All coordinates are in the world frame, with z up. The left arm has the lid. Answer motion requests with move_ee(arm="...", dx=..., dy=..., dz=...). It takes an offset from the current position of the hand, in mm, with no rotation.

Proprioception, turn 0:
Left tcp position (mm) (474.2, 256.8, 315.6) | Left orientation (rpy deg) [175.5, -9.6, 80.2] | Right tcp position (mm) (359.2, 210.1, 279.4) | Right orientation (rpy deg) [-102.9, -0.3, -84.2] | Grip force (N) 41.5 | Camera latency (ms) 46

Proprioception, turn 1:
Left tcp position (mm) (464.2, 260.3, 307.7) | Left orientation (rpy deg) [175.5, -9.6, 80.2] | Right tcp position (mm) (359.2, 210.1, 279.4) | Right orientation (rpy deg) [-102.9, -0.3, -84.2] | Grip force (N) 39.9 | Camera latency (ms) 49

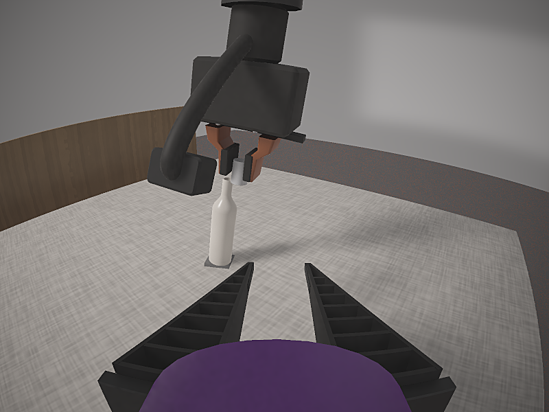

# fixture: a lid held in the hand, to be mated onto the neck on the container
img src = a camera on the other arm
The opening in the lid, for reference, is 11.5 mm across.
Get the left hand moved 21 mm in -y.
move_ee(arm="left", dx=0.0, dy=-21.0, dz=0.0)
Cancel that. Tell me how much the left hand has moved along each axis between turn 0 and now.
(-10.0, 3.5, -7.9)
